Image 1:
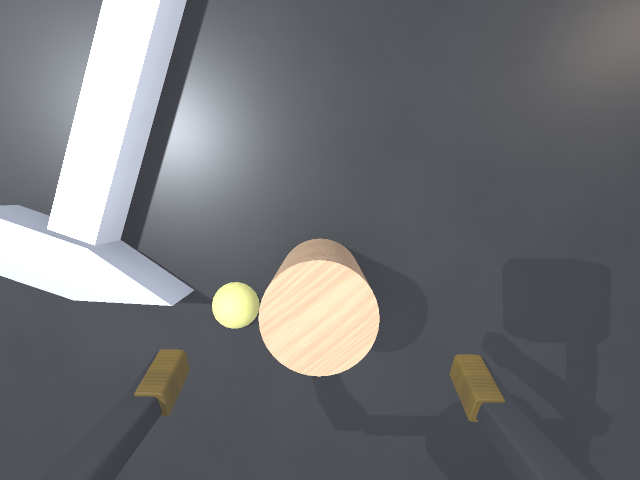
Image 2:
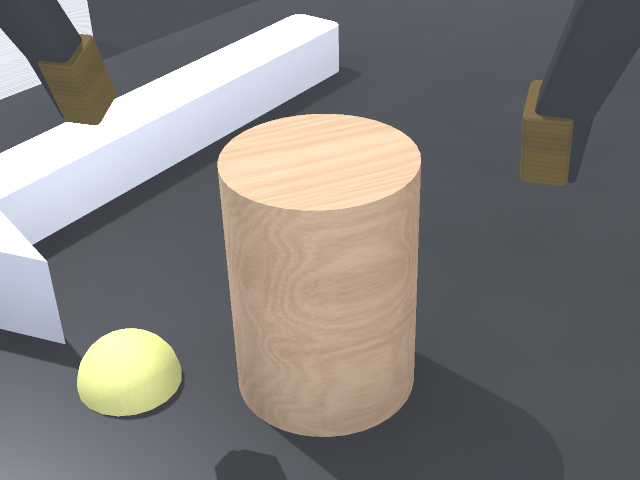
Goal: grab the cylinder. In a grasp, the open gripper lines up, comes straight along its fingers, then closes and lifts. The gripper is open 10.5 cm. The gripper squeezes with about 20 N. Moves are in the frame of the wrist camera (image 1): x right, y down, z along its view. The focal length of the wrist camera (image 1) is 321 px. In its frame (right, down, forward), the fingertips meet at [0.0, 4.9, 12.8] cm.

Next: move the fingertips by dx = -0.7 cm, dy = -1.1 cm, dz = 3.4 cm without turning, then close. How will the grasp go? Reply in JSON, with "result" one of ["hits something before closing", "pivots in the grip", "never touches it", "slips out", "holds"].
{"result": "holds"}

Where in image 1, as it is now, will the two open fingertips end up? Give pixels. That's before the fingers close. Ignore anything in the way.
[201, 313] and [409, 316]

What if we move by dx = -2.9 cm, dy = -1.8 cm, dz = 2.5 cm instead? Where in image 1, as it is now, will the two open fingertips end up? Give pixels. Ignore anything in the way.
[149, 302] and [369, 306]

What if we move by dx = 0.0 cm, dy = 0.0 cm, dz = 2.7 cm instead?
[211, 339] and [428, 343]

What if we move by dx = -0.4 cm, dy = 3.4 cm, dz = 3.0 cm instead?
[205, 407] and [418, 410]

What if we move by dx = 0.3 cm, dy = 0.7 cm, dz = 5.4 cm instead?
[232, 337] and [417, 340]
